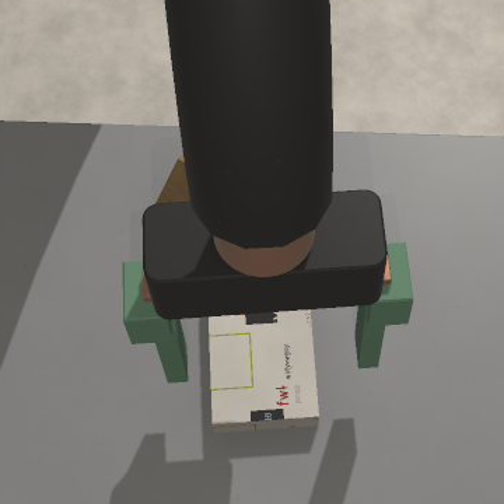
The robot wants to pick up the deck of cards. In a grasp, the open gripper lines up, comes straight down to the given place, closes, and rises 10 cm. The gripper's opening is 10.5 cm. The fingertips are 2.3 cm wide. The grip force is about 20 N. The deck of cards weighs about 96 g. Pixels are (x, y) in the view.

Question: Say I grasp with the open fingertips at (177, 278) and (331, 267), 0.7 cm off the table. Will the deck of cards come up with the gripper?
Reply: No.
